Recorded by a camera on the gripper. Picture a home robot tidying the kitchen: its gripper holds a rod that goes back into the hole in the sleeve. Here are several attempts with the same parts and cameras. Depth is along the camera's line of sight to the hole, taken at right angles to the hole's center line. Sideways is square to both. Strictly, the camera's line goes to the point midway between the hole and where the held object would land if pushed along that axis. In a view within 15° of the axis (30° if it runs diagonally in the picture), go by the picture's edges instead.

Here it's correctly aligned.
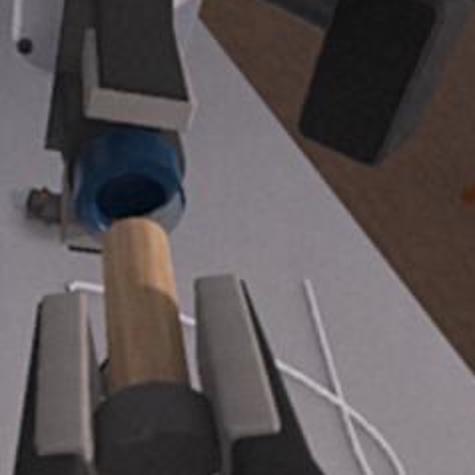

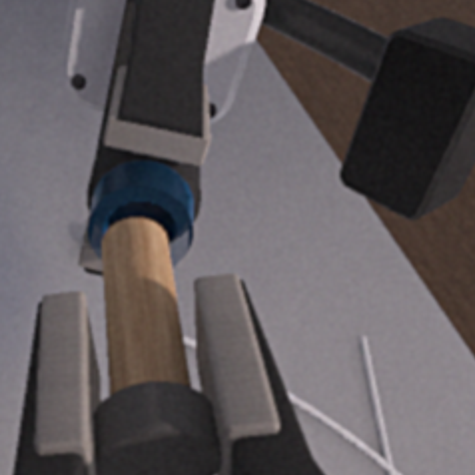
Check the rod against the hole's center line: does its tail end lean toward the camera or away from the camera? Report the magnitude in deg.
3° away
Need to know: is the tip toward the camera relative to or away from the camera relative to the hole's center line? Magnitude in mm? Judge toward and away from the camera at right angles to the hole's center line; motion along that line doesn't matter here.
5.7 mm toward
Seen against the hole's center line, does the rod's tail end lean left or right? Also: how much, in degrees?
8° right
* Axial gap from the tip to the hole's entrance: 12.1 mm

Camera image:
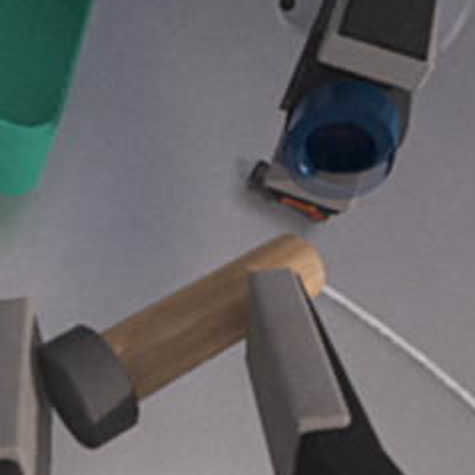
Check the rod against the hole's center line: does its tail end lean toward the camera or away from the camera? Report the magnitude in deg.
2° away
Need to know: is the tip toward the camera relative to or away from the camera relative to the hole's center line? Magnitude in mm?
0.2 mm away
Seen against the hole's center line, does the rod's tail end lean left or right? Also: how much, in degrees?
35° left
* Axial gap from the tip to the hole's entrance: 33.1 mm

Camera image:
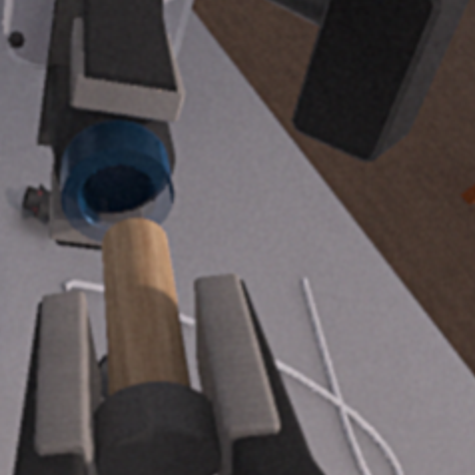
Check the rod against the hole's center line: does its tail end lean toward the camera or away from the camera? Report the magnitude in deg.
0°
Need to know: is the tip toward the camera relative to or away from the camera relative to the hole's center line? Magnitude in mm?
2.8 mm away
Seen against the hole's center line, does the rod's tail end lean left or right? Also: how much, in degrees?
0°
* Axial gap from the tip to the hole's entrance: 9.8 mm

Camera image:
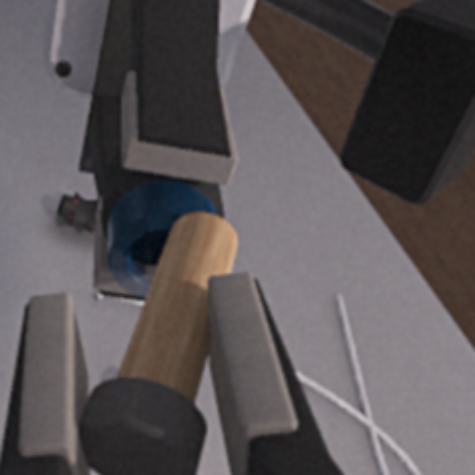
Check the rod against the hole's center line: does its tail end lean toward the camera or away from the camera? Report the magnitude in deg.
0°
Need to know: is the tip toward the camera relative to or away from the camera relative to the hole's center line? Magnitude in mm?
5.6 mm toward
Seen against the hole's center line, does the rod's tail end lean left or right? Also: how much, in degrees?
17° left
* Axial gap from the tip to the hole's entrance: 2.6 mm

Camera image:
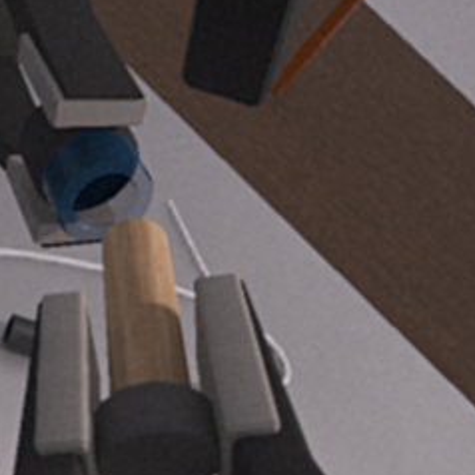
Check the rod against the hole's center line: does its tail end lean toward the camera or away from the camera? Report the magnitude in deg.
12° toward
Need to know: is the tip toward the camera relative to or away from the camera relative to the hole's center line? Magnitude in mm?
7.1 mm toward
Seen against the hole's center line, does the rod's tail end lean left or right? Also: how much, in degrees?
14° left
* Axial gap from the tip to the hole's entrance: 19.1 mm

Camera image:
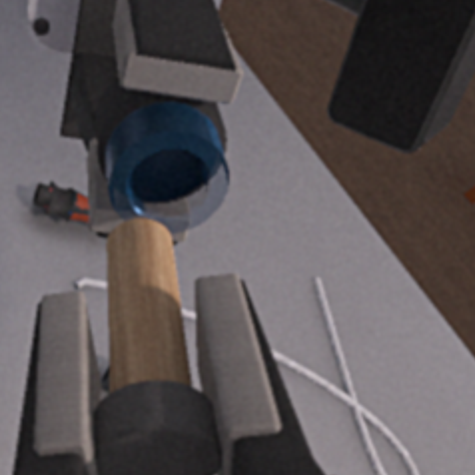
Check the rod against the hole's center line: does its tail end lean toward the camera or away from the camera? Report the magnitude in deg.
1° toward
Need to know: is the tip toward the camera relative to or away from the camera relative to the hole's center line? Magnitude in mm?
7.2 mm away
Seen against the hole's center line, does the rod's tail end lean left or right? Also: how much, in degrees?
1° left
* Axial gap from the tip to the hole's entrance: 5.0 mm

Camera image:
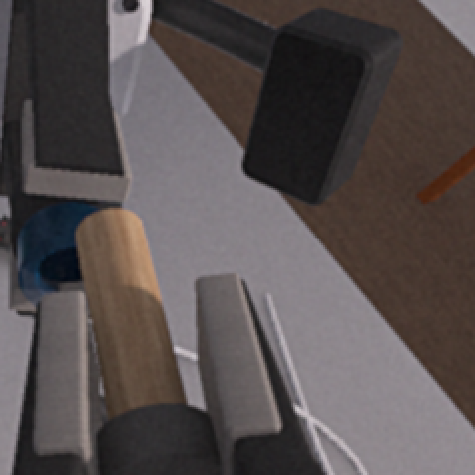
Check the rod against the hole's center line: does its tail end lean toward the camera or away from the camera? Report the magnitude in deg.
11° away
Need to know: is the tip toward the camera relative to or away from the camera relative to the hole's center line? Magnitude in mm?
12.7 mm toward
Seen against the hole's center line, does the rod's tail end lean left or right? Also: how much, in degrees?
2° right
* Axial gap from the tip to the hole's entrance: 4.9 mm
